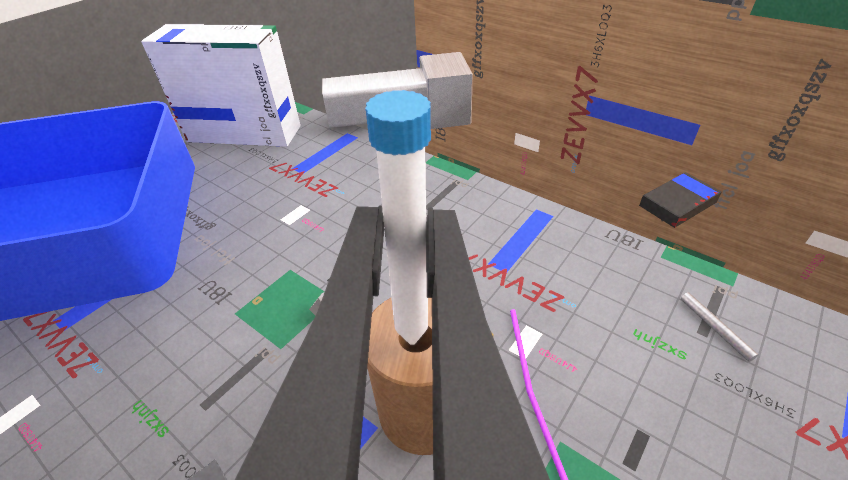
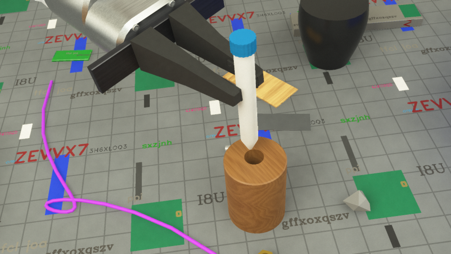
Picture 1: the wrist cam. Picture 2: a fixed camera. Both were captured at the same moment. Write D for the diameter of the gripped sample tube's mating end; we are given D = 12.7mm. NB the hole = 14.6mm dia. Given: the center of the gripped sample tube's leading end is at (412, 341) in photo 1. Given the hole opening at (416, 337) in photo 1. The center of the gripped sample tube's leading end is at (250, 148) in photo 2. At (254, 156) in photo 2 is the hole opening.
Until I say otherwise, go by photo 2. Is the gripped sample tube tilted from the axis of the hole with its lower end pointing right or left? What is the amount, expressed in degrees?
1° right
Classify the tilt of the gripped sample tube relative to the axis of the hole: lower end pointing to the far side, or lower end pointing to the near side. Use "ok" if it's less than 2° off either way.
ok
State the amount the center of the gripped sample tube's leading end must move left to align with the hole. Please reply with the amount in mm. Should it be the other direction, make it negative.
-2.6
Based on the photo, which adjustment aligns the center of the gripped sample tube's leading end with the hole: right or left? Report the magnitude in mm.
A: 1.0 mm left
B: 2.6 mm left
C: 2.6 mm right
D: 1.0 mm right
C
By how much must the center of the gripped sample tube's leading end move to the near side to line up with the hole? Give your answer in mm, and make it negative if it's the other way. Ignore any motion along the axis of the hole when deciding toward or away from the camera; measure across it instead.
4.6
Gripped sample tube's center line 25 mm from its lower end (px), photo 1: (409, 300)
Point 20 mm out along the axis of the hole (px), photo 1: (413, 306)
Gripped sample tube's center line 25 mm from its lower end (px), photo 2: (248, 124)
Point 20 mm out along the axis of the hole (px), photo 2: (253, 138)
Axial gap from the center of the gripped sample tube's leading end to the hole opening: 4.7 mm
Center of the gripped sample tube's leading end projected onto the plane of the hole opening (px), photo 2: (250, 152)
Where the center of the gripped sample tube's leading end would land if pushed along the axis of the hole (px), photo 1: (412, 348)
